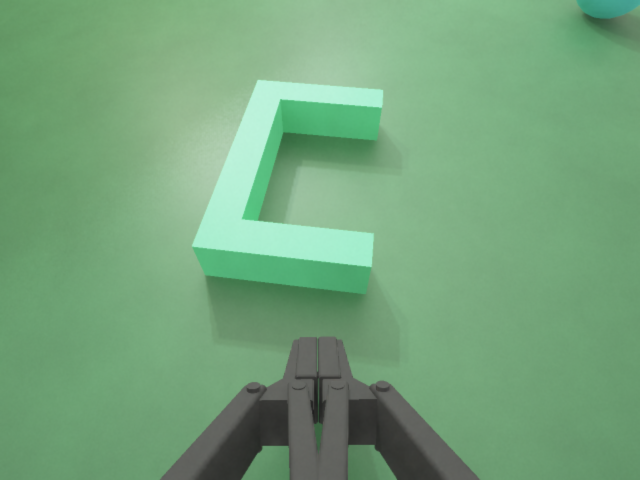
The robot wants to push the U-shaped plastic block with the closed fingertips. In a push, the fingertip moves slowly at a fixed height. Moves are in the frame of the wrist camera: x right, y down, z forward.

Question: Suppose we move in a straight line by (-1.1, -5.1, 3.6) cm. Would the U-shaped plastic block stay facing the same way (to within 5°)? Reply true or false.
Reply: true
